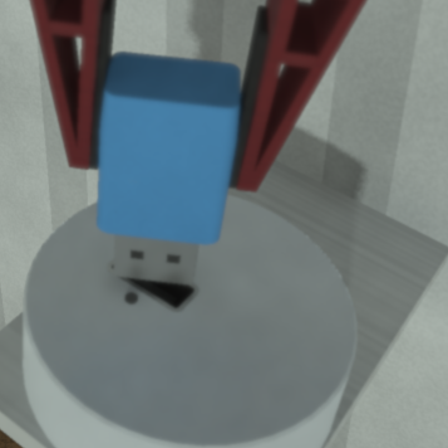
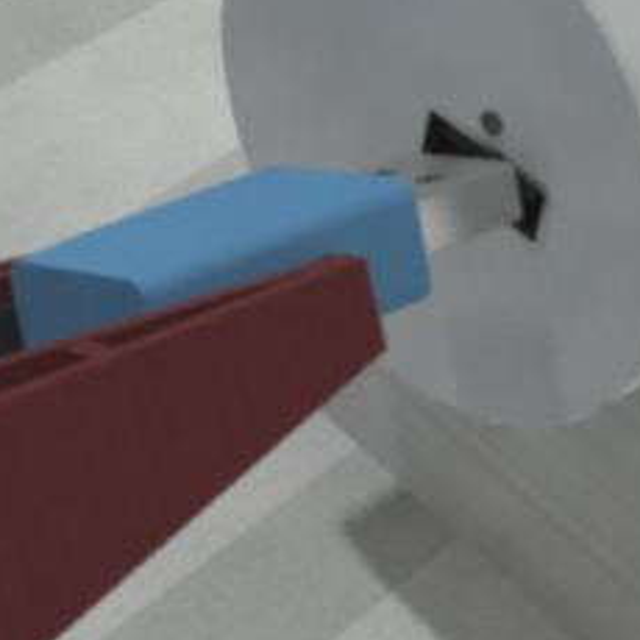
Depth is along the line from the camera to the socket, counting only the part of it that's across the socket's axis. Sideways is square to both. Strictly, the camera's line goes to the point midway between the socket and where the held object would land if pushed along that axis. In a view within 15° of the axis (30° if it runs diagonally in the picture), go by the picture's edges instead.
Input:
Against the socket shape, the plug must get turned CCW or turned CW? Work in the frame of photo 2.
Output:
CW
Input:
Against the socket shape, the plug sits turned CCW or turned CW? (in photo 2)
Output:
CCW
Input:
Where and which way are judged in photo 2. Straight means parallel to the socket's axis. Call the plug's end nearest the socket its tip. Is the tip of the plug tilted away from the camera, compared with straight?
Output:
Yes
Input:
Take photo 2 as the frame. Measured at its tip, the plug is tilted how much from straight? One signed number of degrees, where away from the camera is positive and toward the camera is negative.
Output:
+2.7°
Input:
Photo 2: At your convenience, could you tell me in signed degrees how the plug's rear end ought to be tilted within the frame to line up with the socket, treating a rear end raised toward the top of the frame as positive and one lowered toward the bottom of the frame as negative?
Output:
-4.7°
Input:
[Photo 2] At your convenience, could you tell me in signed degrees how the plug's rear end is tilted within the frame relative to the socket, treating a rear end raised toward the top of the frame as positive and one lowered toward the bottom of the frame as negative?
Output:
+4.7°
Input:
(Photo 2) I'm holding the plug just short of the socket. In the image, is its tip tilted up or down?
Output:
Down
